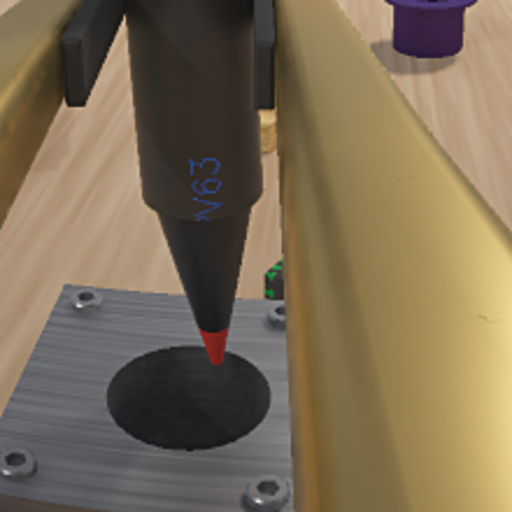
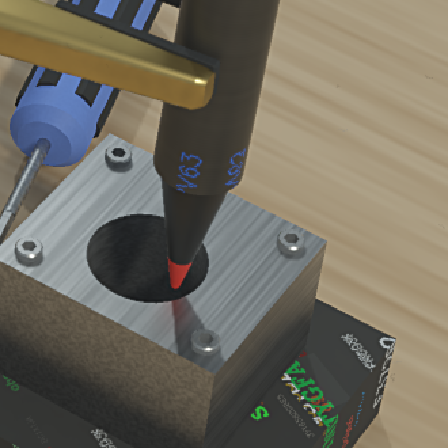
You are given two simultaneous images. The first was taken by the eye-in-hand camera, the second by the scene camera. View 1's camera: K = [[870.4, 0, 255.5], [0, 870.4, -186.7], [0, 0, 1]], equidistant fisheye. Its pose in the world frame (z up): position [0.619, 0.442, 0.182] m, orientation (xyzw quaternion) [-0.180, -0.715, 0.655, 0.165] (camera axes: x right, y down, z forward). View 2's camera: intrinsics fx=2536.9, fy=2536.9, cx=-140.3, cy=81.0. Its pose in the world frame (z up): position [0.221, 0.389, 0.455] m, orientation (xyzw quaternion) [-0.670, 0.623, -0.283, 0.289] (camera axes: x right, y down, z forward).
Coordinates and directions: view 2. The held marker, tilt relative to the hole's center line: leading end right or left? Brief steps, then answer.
Leading end at [175, 285]
50 mm back along its center line: [211, 96]
If it were straight, that would be at [202, 101]
The difference has a component of 8.2 px right
At about 5.41 px/mm, that's 8.2 / 5.41 = 1.5 mm
Its top leans asin(1.5 / 50) = 2° that way, so its leading end points left
Answer: left

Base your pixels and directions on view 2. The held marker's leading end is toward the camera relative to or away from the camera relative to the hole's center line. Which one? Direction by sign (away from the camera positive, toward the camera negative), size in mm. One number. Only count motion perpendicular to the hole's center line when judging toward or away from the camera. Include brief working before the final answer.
View 2: leading end at [175, 285], hole at [147, 257]
View 1: leading end at [216, 361], hole at [188, 395]
Let g be the gap along the axis, d the offset away from view 2's camera, and s the offset to the right in view 2
s ≈ 6.2 mm
In view 2 it looks -4.6 mm out along the axis: 0.7 g + 0.72 d - 0.01 s = -4.6
In view 1 it looks 4.7 mm across the axis (right is positive): -0.96 d - 0.27 s = 4.7
Solving: g = 0.3 mm, d = -6.6 mm
Answer: -6.6

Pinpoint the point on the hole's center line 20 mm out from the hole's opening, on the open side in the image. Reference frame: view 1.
[183, 295]

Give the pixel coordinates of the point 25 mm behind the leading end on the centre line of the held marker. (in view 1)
[206, 234]

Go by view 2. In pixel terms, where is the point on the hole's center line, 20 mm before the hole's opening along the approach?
[157, 187]

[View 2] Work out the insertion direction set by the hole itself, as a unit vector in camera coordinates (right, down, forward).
[-0.02, 0.74, 0.67]

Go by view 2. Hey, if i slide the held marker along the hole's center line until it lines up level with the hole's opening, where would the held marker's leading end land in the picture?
[175, 285]

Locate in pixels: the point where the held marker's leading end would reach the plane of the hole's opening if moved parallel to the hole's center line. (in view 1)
[216, 362]

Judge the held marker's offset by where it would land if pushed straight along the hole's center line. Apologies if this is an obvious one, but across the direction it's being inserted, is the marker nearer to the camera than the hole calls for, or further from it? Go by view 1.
further

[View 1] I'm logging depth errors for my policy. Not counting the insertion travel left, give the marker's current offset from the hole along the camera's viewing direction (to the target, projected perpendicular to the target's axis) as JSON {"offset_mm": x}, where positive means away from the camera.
{"offset_mm": 7.9}
